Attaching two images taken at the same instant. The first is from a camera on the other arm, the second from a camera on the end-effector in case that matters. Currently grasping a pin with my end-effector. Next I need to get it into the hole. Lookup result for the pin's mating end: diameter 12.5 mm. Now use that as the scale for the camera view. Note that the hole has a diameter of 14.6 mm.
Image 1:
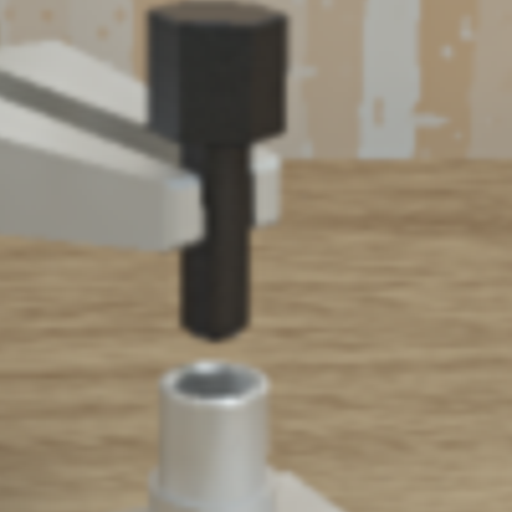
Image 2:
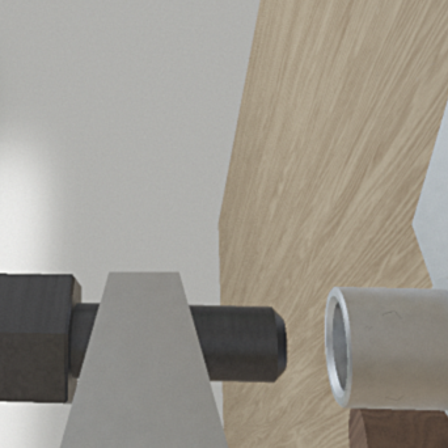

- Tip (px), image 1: (214, 333)
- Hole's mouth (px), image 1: (214, 380)
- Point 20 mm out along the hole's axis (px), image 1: (215, 274)
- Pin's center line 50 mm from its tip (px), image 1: (217, 51)
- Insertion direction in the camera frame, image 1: [-0.05, 0.94, 0.34]
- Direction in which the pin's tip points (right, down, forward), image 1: [-0.05, 0.94, 0.33]
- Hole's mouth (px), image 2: (336, 345)
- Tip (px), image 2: (283, 344)
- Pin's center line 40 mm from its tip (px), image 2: (53, 339)
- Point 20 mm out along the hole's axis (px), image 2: (219, 342)
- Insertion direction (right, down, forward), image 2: [1.00, 0.01, -0.03]
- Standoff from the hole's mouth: 9.0 mm
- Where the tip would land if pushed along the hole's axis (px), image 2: (336, 345)
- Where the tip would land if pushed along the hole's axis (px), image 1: (214, 380)

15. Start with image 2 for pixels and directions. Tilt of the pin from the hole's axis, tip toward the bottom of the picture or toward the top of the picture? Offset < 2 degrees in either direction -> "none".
none

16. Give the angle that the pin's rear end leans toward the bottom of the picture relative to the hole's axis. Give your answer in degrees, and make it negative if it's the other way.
0
